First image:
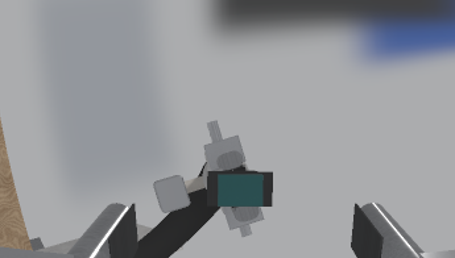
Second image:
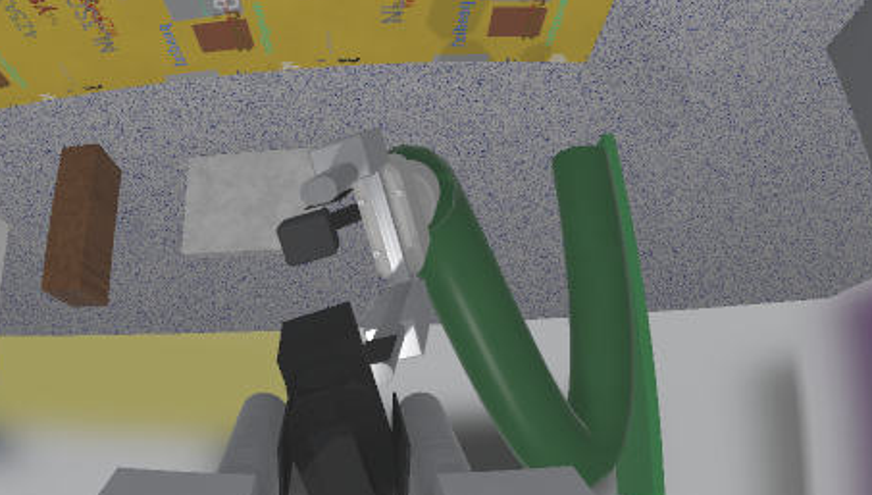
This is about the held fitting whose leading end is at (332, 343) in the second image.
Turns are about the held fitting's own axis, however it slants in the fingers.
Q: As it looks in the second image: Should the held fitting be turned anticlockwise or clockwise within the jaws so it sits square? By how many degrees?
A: Clockwise, 18°
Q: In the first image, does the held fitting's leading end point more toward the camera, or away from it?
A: Toward
